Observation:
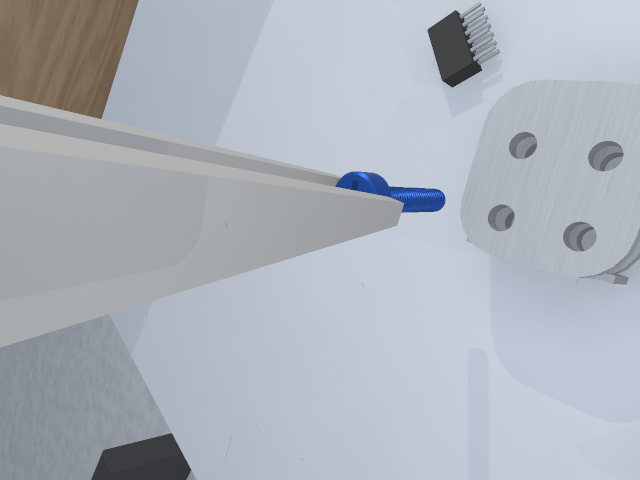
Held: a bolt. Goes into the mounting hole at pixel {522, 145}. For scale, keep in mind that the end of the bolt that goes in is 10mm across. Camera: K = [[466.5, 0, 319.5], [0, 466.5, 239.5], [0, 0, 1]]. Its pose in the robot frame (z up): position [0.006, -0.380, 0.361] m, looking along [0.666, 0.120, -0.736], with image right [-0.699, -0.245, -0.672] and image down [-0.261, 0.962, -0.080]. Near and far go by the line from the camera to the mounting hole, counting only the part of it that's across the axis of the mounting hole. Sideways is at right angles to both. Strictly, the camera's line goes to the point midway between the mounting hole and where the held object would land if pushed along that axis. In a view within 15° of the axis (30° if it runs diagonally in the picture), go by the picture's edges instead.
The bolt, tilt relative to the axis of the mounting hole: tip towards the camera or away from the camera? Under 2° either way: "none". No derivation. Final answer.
Away

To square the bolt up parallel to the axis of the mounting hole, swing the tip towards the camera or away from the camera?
Towards

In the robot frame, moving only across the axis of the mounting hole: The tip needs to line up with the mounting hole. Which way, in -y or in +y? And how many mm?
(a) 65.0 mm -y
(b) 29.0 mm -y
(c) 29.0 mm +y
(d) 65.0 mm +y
b

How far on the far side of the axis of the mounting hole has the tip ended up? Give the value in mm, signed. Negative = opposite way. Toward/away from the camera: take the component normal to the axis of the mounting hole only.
+19.7

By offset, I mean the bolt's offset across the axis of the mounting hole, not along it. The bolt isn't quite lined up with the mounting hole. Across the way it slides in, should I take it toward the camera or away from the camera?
toward

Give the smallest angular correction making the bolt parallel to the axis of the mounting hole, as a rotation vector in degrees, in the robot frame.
[8, 2, 0]

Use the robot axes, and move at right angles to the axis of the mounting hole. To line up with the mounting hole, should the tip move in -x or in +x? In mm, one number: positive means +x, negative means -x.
-26.3

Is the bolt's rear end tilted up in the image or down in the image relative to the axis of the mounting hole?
Down

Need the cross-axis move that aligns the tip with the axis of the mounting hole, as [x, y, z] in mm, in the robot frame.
[-26.3, -29.0, 0.0]
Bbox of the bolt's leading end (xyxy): [425, 189, 445, 211]
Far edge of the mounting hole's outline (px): (510,141)
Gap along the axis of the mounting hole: 8.2 mm
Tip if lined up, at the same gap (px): (515,140)
